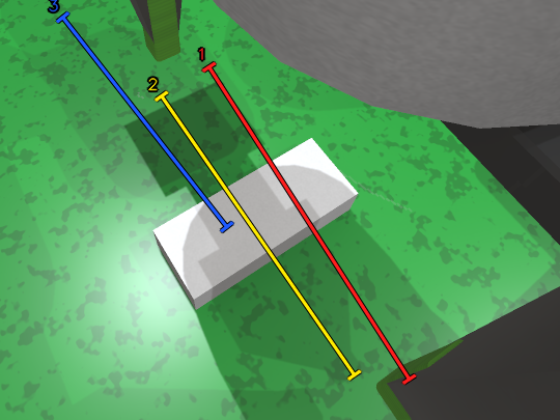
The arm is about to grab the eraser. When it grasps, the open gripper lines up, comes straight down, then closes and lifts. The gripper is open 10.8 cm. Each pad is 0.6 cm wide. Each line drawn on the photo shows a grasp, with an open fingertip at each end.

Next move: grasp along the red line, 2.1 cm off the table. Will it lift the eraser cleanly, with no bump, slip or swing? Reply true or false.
false
